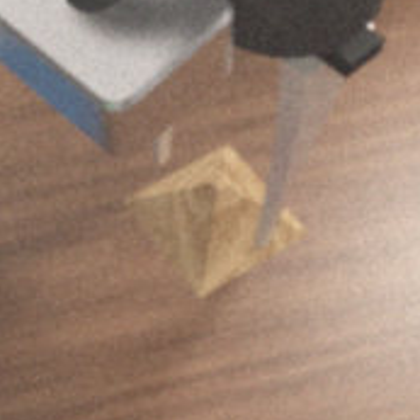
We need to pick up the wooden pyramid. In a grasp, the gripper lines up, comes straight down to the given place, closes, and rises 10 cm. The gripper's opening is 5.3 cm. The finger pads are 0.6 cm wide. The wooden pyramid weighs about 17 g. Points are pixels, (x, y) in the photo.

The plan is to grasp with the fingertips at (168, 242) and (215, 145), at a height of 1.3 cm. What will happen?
It slips out of the fingers as they lift.
